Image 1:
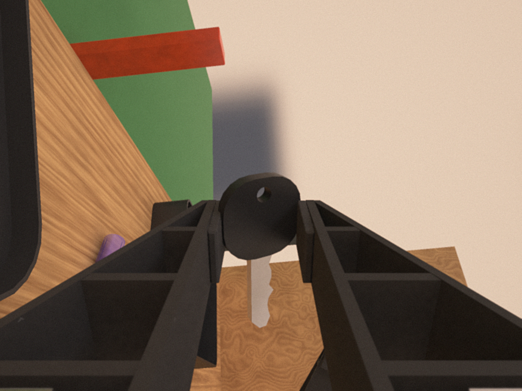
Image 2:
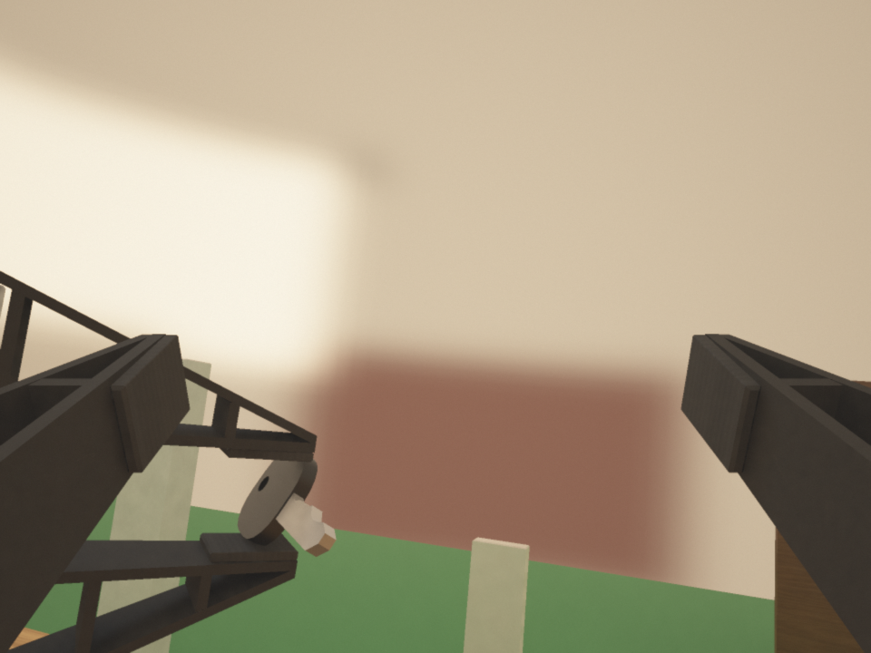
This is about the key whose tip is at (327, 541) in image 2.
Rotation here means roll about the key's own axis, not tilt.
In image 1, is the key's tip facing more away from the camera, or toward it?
away

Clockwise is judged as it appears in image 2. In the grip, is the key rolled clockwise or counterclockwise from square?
clockwise

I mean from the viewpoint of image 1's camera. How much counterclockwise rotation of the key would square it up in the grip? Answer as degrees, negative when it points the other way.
-28

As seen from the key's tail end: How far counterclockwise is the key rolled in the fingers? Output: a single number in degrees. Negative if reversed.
28
